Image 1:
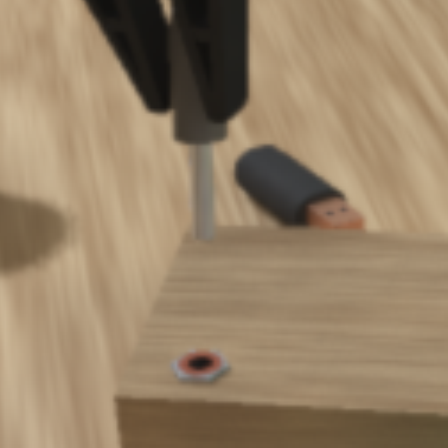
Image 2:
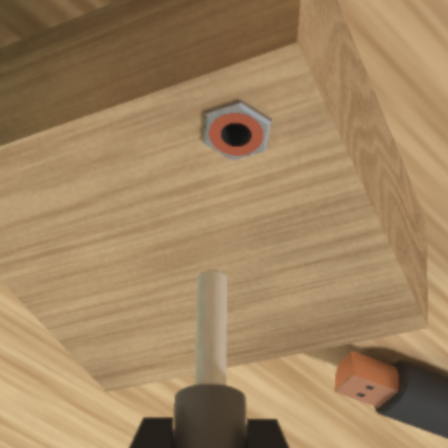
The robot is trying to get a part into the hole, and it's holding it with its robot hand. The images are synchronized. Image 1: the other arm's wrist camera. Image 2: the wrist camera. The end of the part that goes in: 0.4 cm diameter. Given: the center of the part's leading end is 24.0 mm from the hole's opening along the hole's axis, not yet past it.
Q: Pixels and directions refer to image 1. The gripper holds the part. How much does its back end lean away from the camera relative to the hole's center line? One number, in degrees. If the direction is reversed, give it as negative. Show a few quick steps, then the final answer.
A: If it were straight, the part would be seen about 62° from end-on
It's seen about 72° from end-on
Its back end leans 72 - 62 = 10° further from the camera, so its tip points nearer to the camera
Final answer: 10
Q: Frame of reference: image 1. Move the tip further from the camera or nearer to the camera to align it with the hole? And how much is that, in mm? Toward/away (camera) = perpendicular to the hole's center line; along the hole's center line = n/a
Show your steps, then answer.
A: Image 1: tip at [204, 239], hole at [200, 363]
Image 2: tip at [212, 274], hole at [236, 134]
Let g be the gap along the axis, d the offset away from image 1's camera, and s the offset to the right in image 1
s ≈ 2.4 mm
In image 1 it looks 20.9 mm out along the axis: 0.85 g + 0.53 d = 20.9
In image 2 it looks -1.0 mm across the axis (right is positive): 0.69 d - 0.73 s = -1.0
Solving: g = 23.9 mm, d = 1.1 mm
Final answer: nearer, 1.1 mm
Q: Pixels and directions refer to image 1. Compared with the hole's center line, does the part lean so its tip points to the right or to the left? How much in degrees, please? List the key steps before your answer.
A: Tip at [204, 239]
20 mm back along its center line: [199, 126]
If it were straight, that would be at [195, 133]
The difference has a component of 4.7 px to the right
At about 6.14 px/mm, that's 4.7 / 6.14 = 0.8 mm
Its back end leans asin(0.8 / 20) = 2° that way, so its tip points to the left
Final answer: left, 2 degrees
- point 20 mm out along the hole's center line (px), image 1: [191, 264]
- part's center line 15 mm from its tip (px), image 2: [210, 377]
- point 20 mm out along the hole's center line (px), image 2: [223, 240]
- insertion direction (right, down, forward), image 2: [0.12, -0.86, 0.50]
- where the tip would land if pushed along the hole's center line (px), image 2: [227, 147]
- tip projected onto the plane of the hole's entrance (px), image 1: [213, 358]
